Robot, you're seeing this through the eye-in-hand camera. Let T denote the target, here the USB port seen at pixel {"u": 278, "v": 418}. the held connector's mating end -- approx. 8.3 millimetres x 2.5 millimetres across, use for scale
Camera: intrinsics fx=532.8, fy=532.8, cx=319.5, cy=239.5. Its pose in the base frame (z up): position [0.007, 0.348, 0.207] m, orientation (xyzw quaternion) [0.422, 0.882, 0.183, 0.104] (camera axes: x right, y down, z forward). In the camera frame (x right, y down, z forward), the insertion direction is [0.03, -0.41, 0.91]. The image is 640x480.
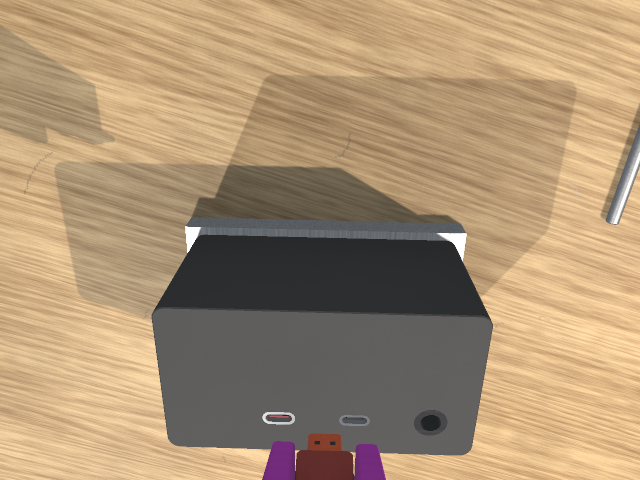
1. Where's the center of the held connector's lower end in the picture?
(324, 437)
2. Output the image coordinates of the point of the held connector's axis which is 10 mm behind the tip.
(324, 468)
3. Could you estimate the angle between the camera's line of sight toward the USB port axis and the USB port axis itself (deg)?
43 deg
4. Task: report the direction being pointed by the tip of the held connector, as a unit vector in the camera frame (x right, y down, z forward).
[0.02, -0.37, 0.93]
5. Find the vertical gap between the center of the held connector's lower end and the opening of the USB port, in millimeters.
42.2 mm
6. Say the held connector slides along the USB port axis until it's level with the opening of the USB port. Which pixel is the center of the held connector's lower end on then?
(327, 337)
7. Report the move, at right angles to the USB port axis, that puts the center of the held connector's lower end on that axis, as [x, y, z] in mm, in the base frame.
[36.4, 7.9, 0.0]
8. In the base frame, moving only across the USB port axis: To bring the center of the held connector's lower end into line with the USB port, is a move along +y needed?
Yes
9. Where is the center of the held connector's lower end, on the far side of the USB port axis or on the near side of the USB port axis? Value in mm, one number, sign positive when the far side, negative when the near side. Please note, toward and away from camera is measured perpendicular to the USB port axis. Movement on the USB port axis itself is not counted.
-34.7
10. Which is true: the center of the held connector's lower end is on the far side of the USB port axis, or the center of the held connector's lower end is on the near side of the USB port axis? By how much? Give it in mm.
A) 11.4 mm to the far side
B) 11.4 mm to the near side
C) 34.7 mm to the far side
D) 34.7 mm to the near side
D
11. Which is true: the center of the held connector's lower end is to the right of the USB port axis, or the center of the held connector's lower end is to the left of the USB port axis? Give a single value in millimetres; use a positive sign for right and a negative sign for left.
13.5
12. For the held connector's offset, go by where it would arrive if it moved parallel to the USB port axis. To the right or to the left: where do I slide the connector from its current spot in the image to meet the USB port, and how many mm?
To the left, 13.5 mm
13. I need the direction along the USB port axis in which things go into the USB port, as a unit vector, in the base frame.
[0.00, 0.00, -1.00]
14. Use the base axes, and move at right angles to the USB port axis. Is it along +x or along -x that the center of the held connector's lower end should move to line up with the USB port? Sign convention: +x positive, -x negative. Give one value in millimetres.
36.4
